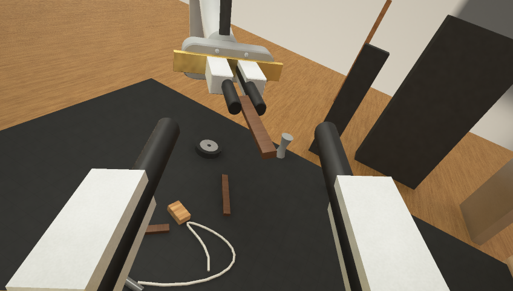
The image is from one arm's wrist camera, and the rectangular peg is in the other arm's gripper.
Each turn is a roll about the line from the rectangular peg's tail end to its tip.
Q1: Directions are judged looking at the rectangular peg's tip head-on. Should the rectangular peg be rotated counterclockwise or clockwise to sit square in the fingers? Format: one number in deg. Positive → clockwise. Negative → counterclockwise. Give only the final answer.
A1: 12
